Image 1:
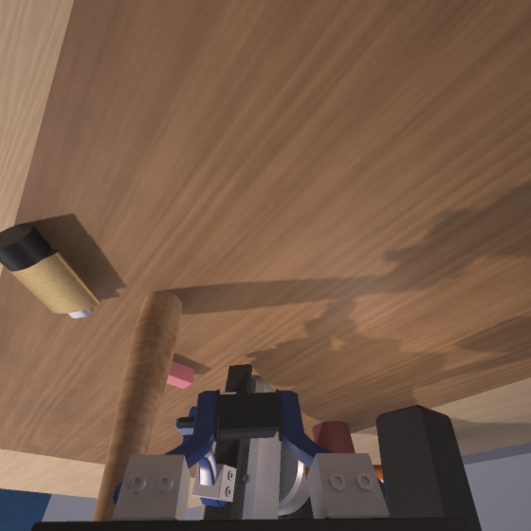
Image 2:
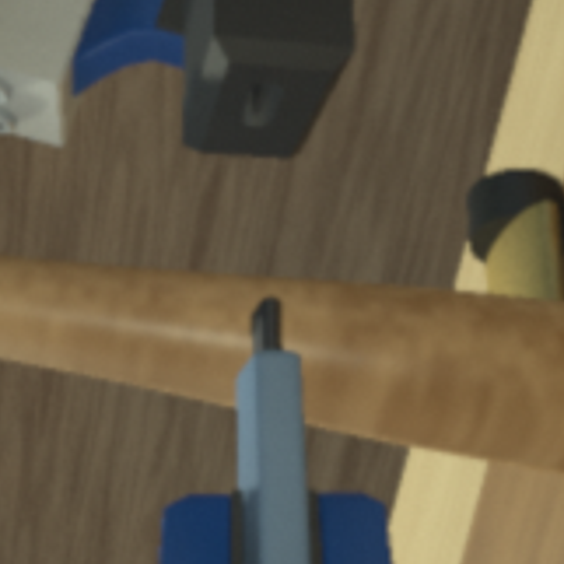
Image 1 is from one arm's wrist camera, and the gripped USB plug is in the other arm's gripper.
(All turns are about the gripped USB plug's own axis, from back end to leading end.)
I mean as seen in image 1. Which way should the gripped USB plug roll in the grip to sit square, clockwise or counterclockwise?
Clockwise
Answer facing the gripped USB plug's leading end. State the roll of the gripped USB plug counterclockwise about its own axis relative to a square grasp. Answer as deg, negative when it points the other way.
10
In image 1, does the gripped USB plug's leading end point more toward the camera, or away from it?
Toward
